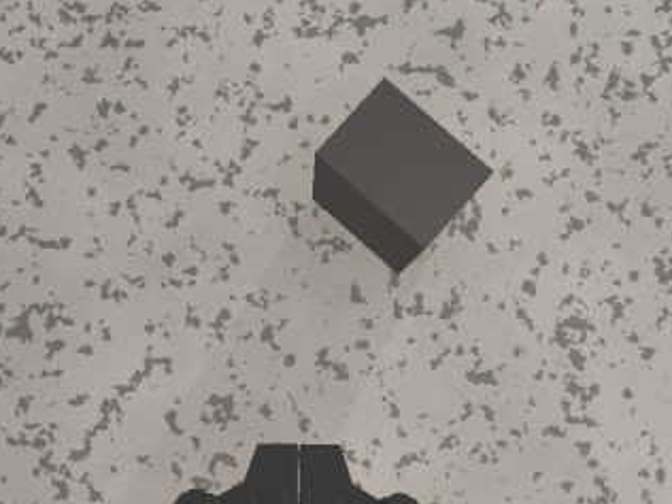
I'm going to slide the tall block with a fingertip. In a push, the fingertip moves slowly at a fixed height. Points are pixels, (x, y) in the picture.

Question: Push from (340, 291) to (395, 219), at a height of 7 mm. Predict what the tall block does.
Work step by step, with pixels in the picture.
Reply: In the picture, it goes mostly up.
The center of mass is at (392, 186). Projected to the push's height, it's at (384, 202).
The push's line passes right of the center of mass.
Pushing up, right of the center of mass, turns it counterclockwise.
Answer: It slides, and turns counterclockwise by about 40° (seen from above).
